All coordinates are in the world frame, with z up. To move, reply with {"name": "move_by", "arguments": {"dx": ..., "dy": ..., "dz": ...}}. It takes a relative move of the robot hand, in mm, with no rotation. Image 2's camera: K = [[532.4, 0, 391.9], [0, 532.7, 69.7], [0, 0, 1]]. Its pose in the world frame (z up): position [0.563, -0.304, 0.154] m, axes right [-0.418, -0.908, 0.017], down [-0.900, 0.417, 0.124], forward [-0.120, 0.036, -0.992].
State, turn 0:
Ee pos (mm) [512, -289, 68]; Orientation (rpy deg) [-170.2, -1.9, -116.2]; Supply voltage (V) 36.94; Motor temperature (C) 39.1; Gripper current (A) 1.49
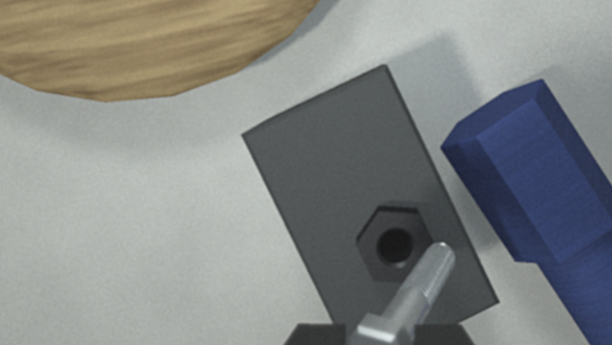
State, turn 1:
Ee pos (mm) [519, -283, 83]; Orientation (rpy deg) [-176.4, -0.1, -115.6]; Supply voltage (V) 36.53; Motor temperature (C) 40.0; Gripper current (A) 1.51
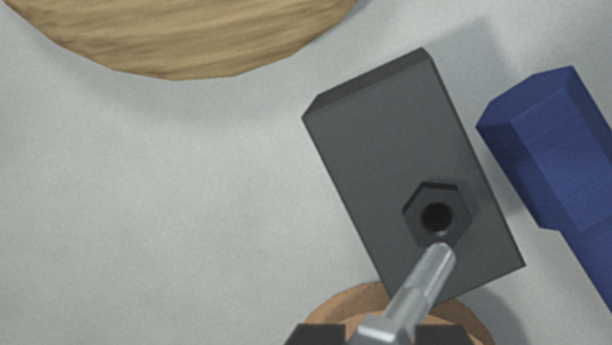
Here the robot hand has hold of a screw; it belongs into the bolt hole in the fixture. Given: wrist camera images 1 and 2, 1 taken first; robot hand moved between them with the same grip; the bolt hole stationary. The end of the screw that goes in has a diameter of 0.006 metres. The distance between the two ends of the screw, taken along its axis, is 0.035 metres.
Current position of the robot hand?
[519, -283, 83]
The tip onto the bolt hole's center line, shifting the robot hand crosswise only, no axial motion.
{"name": "move_by", "arguments": {"dx": 0, "dy": -1, "dz": 0}}
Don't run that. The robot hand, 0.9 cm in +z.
{"name": "move_by", "arguments": {"dx": 0, "dy": 0, "dz": 9}}
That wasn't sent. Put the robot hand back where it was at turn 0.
{"name": "move_by", "arguments": {"dx": -7, "dy": -6, "dz": -15}}
